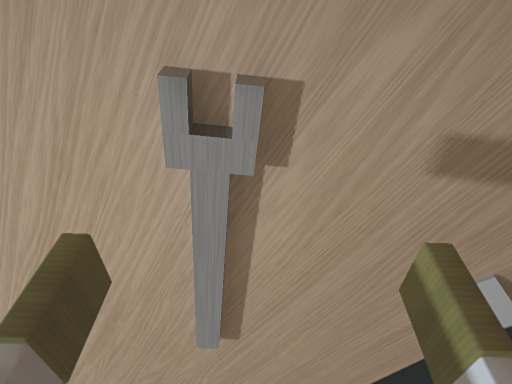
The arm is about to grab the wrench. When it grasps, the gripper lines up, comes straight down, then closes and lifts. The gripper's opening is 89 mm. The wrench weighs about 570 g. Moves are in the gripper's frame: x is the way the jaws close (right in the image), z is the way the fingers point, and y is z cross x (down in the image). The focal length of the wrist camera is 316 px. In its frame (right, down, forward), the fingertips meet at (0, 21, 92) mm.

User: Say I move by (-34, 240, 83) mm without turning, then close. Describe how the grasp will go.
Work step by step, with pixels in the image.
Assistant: Open fingertips: (173, 347) and (264, 350)
Their height above the table: 5 mm
Way in: clear.
Between the pads: nothing. They close 5 mm to the side of it.
Answer: The fingers miss it, and close on air.
